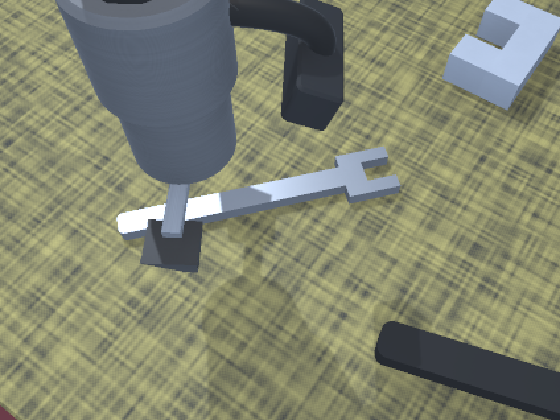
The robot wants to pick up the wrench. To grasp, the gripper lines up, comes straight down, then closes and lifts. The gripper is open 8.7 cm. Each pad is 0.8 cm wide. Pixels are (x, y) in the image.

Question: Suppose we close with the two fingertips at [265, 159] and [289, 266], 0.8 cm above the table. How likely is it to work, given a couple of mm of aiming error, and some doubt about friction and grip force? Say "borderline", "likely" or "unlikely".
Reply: borderline
